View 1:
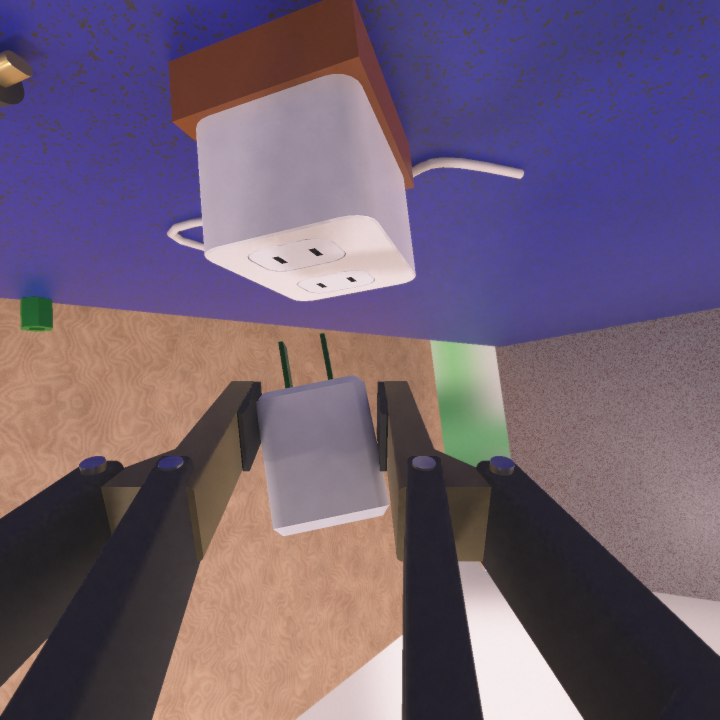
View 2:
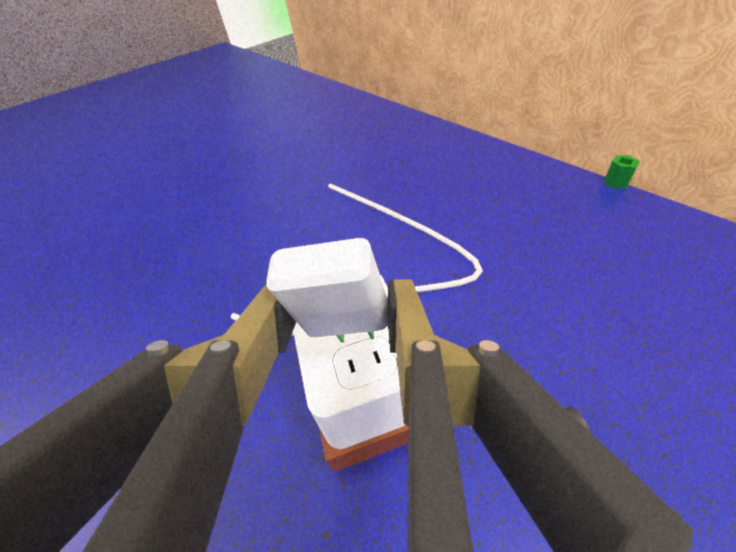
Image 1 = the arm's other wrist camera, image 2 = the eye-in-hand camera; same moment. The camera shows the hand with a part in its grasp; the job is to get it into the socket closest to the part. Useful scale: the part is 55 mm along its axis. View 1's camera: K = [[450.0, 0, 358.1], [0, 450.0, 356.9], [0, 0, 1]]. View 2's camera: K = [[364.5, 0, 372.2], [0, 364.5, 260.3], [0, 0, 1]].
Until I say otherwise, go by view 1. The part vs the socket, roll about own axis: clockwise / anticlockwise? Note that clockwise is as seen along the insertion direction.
clockwise
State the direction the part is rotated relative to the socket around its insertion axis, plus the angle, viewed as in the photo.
clockwise, 18°
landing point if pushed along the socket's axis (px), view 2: (365, 367)
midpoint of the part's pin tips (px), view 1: (302, 339)
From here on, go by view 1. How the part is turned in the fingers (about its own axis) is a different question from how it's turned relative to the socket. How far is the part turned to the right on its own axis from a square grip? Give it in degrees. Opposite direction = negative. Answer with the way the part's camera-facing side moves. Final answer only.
-1
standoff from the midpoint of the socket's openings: 27.8 mm
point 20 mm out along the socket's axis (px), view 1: (303, 316)
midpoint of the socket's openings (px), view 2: (364, 361)
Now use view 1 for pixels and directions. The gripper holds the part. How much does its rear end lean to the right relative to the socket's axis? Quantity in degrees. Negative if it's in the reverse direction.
4
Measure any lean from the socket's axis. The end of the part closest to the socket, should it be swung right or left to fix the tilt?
It should be swung right.
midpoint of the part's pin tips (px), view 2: (357, 334)
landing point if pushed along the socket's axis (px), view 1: (294, 253)
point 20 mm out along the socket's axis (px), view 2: (358, 338)
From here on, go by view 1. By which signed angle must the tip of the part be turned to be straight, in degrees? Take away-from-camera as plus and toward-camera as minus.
-10°
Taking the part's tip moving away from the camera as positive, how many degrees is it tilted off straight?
10°
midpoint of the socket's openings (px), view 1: (297, 256)
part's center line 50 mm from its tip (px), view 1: (331, 507)
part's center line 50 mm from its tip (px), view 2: (320, 268)
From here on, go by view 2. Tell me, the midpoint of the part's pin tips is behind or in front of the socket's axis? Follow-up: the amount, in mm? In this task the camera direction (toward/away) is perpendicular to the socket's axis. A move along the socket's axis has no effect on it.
in front, 3.0 mm
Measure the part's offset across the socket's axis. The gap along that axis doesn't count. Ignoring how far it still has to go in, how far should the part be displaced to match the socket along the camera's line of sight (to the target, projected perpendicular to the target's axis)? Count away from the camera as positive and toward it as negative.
+3.0 mm
